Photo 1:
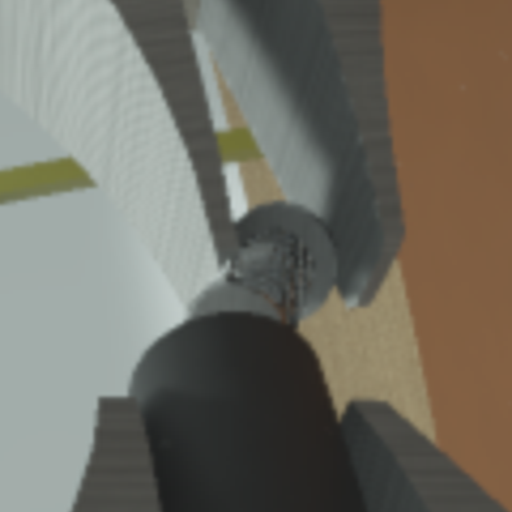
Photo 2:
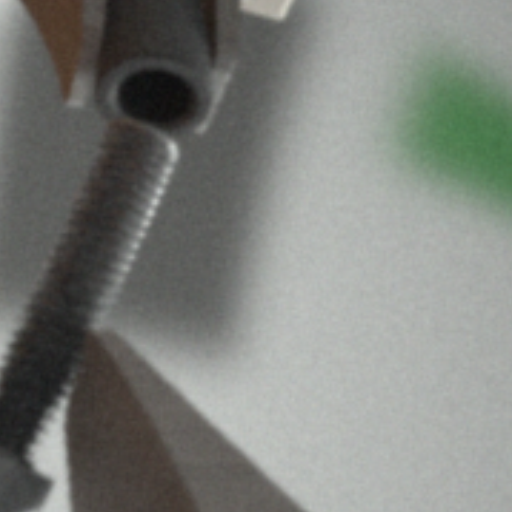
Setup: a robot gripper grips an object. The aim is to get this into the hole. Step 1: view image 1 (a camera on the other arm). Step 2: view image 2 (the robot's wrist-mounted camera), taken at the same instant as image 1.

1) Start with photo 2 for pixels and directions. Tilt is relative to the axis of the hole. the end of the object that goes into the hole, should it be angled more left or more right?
left

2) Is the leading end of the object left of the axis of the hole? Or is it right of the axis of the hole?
Left

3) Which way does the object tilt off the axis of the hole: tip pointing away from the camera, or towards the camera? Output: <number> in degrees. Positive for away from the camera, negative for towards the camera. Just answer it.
-16
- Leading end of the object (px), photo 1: [235, 337]
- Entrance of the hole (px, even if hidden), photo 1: [226, 391]
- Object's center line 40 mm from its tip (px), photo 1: [280, 258]
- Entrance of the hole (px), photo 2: [154, 101]
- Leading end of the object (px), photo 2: [142, 139]
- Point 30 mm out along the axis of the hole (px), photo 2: [155, 347]
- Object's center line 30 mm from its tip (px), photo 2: [20, 406]
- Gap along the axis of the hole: 6.3 mm
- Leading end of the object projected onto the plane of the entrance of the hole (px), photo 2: [141, 98]
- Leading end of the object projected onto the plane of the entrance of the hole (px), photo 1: [247, 391]

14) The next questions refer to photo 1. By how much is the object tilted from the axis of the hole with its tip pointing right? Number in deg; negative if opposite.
-10

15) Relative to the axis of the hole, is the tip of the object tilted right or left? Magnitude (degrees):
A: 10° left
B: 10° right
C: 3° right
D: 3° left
A
